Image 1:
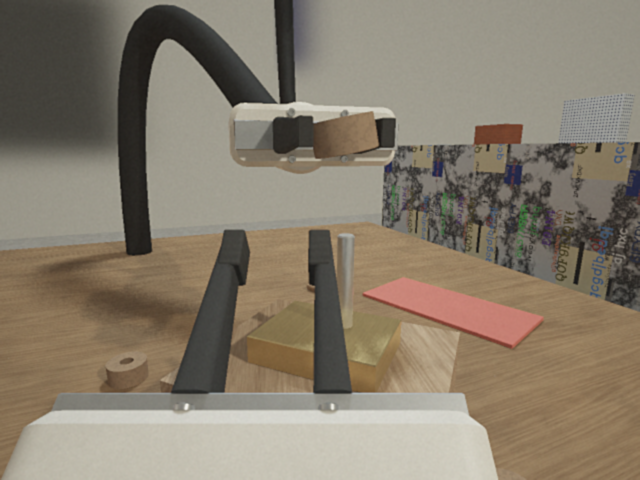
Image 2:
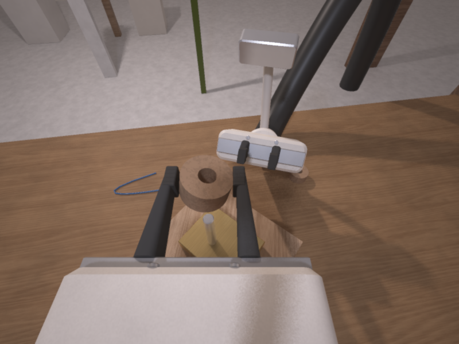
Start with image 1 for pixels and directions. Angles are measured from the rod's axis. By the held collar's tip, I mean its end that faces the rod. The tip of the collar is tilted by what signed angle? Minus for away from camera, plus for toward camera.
-4°
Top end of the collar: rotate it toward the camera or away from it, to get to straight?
Away
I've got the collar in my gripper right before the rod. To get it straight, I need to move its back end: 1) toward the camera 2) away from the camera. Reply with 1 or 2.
2
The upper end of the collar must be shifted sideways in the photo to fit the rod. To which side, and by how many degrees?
Right, 11°
